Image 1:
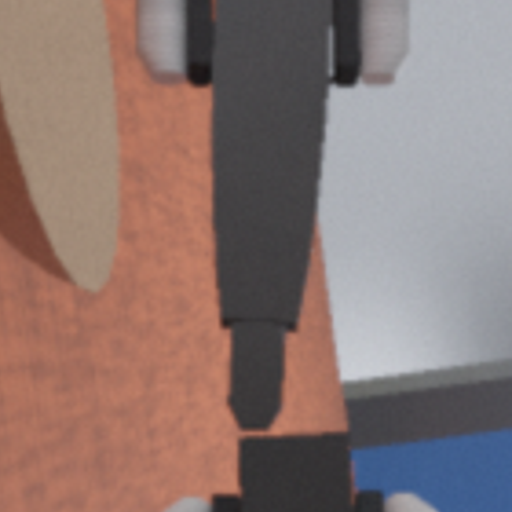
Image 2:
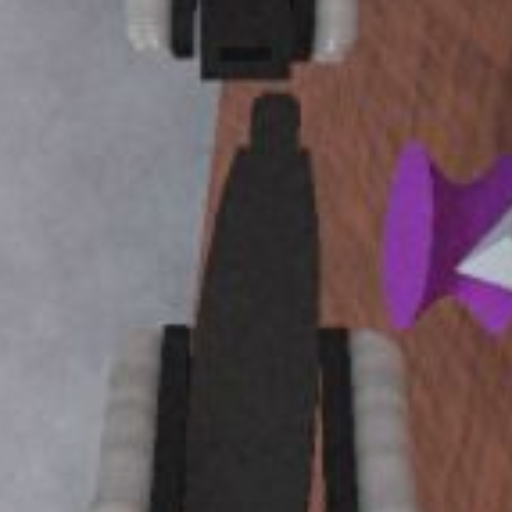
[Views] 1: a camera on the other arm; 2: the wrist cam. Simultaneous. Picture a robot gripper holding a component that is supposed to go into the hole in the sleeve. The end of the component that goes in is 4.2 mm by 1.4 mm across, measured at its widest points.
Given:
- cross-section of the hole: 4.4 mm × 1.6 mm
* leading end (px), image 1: [254, 430]
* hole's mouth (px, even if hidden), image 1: [291, 443]
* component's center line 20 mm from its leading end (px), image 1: [265, 188]
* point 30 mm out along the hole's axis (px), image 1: [269, 71]
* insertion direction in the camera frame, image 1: [0.06, 0.96, -0.27]
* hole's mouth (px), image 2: [246, 55]
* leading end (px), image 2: [277, 94]
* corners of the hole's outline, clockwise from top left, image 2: [220, 48], [271, 47], [271, 63], [221, 64]
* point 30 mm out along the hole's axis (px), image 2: [261, 282]
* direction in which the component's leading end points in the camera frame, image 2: [0.08, -0.68, 0.73]
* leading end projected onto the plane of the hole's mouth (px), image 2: [276, 82]
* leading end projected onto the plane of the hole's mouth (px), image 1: [255, 454]
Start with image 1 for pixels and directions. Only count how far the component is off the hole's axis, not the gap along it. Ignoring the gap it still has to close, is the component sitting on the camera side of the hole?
No
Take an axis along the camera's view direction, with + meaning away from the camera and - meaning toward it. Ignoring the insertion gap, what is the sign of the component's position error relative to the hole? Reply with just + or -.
+
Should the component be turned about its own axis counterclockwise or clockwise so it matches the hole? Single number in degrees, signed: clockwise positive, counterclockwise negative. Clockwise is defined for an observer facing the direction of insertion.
0
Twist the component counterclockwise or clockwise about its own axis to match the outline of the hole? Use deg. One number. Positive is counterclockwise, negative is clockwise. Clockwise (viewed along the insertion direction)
0
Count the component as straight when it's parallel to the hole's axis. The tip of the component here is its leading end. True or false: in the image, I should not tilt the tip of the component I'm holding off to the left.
True
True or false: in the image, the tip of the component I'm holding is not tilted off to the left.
False
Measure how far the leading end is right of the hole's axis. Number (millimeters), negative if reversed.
-2.8
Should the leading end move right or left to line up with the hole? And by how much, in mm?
2.8 mm right
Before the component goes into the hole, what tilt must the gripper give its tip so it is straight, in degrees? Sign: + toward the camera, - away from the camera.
-3°
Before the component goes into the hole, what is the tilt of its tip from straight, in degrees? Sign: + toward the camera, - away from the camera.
+3°
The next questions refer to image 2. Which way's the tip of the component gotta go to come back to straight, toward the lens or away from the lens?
Away
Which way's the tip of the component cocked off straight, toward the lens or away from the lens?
Toward
